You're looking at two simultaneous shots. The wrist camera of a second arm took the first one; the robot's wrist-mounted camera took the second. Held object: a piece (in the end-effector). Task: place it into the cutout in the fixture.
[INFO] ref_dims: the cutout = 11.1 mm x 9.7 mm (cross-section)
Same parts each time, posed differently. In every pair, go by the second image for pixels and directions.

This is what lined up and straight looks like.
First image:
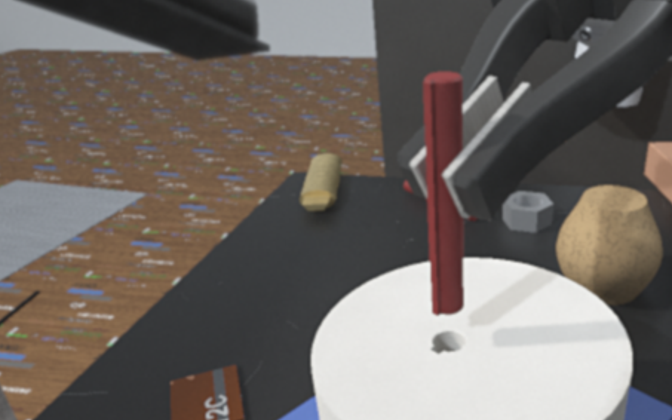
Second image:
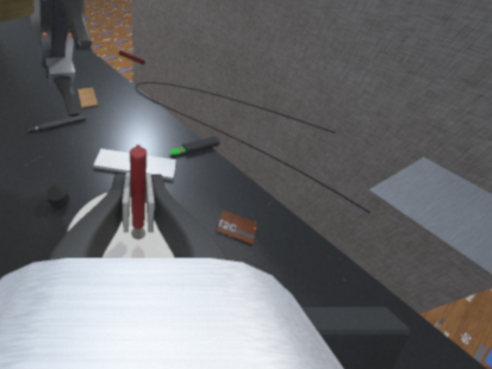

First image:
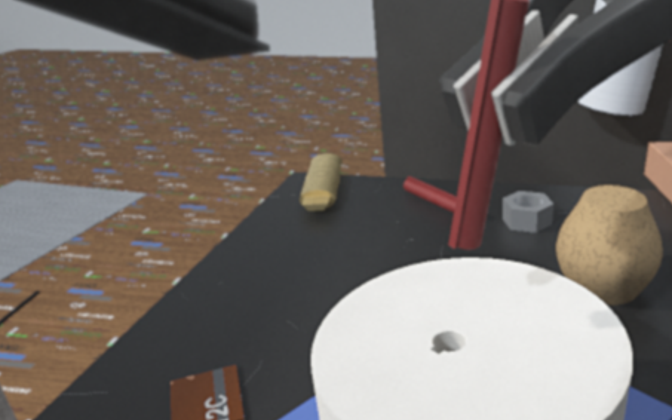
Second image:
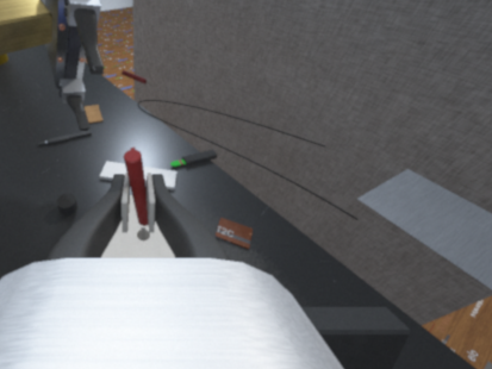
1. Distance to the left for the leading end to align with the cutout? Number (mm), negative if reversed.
0.6
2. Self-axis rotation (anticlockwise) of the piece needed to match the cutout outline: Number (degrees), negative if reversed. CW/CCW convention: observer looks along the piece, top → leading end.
0.0
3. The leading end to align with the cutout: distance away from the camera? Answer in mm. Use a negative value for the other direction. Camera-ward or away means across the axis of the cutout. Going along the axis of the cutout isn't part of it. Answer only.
7.4
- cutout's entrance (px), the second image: (143, 234)

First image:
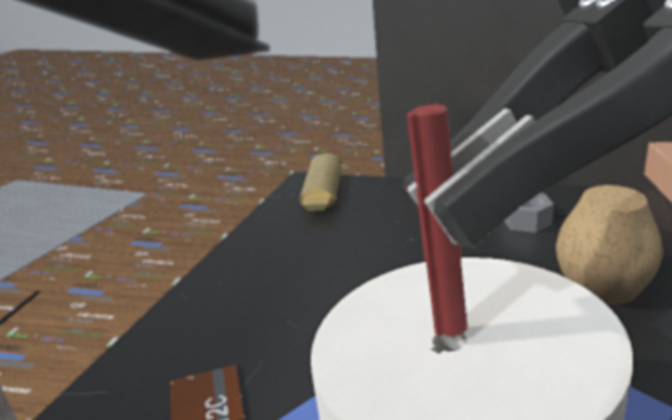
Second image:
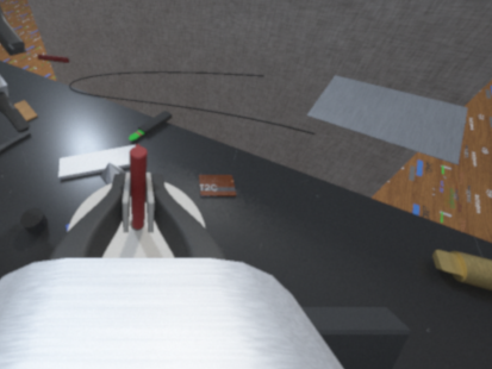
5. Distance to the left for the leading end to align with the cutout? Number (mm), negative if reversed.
0.5
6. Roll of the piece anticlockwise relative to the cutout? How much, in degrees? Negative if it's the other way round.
-18.4
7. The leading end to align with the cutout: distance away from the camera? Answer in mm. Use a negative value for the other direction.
1.9
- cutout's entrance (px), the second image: (137, 223)
